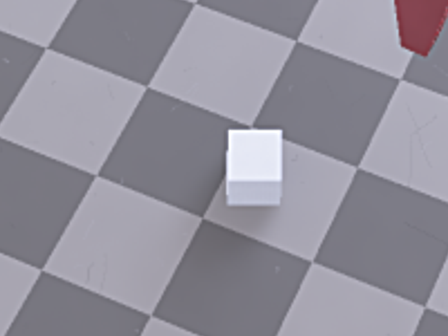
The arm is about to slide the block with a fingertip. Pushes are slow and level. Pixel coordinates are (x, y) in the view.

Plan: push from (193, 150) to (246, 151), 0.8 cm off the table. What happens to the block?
It slides, and turns clockwise by about 40° (seen from above).
